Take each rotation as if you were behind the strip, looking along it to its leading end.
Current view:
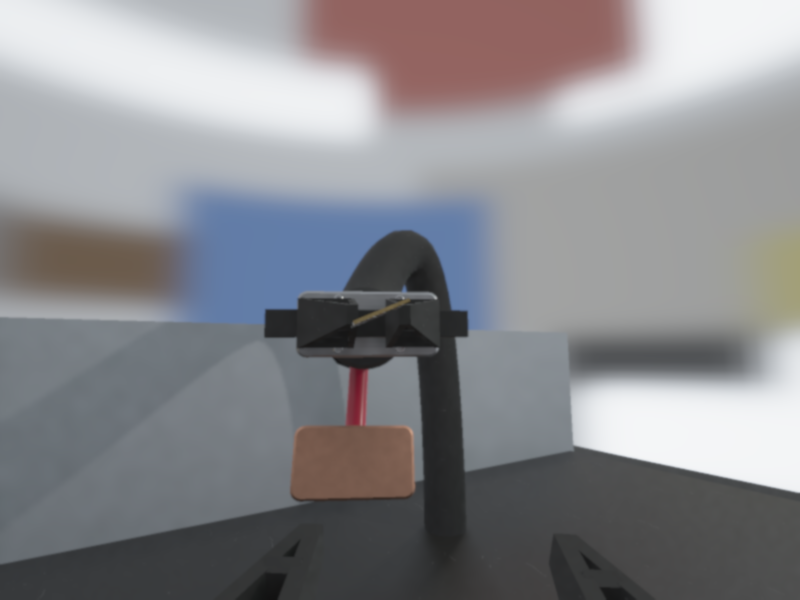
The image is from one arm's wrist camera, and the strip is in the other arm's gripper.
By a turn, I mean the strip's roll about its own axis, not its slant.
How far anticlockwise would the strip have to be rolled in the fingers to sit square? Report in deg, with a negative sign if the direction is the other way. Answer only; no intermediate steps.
+23

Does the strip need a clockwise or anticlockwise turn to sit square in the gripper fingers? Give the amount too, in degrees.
23 deg anticlockwise
